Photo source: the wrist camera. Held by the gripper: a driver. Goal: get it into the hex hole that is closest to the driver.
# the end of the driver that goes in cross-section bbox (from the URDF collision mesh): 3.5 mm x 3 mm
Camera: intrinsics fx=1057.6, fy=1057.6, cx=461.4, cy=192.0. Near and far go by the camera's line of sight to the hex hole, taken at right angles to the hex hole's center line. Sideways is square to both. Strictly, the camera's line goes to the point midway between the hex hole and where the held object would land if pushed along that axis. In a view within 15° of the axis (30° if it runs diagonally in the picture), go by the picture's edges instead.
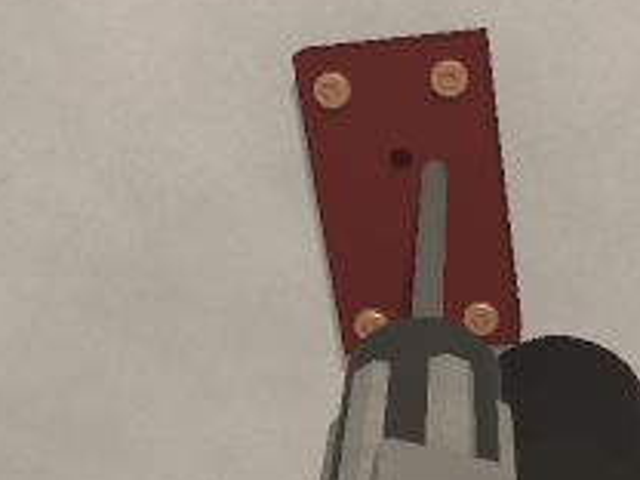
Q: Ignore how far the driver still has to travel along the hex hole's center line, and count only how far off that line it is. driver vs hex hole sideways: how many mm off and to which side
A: 5.2 mm, right

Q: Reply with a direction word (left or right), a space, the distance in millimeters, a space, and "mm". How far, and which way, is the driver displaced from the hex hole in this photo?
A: right 5.2 mm

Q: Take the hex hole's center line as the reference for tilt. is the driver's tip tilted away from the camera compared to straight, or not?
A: no

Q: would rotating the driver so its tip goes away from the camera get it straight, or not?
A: yes

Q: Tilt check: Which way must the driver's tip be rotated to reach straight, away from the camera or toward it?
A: The tip must be rotated 5° away from the camera.

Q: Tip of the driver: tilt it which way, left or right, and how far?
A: 9° to the right

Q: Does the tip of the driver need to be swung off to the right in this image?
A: Yes.

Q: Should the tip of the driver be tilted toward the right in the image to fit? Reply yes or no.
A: yes
